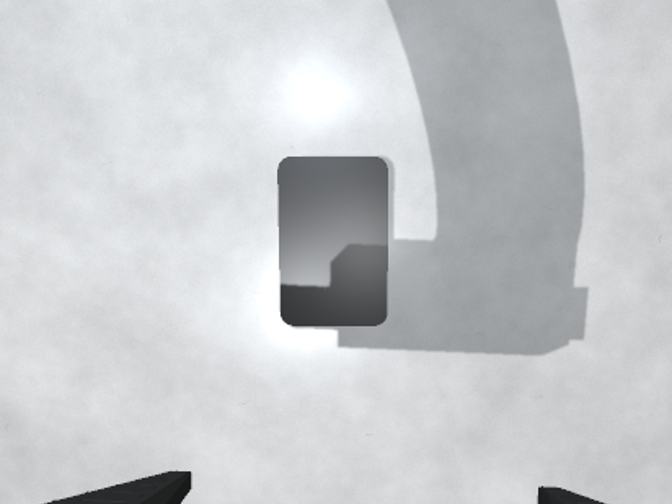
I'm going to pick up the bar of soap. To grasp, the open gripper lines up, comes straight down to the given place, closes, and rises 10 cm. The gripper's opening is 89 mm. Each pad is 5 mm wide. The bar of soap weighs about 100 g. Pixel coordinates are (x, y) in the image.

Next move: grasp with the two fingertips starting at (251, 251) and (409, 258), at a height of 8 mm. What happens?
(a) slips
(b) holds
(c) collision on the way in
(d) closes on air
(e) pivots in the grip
b
